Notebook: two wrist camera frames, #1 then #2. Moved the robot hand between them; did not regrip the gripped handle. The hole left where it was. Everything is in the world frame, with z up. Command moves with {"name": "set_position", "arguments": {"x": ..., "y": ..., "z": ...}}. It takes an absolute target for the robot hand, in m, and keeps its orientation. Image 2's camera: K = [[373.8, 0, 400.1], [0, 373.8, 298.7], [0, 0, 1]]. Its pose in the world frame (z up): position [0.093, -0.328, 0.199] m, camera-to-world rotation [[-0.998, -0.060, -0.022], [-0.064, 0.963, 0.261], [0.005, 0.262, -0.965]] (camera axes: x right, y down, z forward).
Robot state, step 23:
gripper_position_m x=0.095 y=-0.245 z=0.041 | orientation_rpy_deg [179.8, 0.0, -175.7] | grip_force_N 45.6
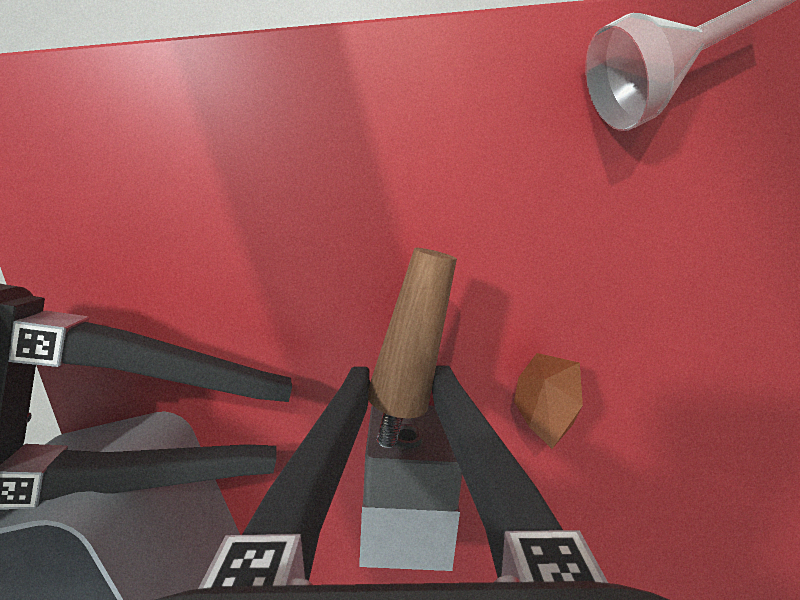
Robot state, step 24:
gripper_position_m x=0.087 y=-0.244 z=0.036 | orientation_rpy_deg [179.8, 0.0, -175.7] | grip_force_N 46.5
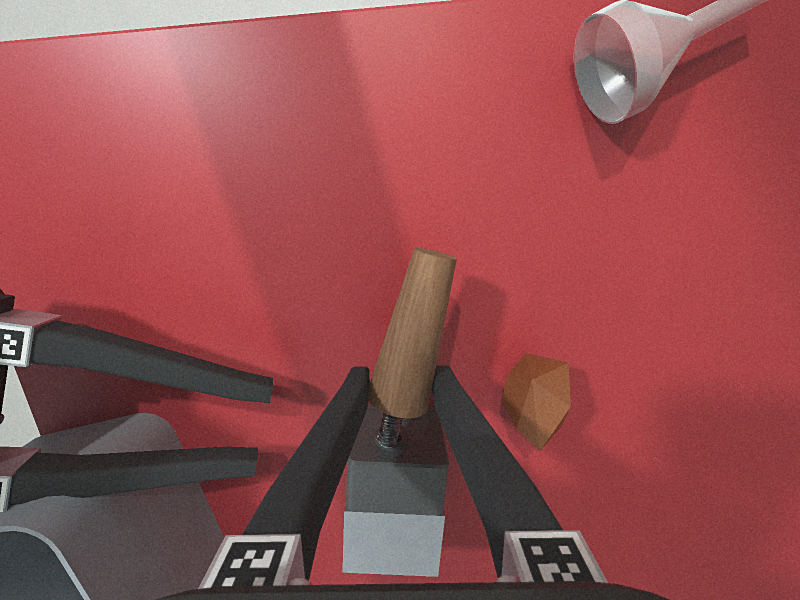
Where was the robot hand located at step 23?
x=0.095 y=-0.245 z=0.041
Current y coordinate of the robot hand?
-0.244 m
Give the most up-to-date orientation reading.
[179.8, 0.0, -175.7]
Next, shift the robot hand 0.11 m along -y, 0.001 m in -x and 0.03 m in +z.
{"name": "set_position", "arguments": {"x": 0.086, "y": -0.354, "z": 0.066}}
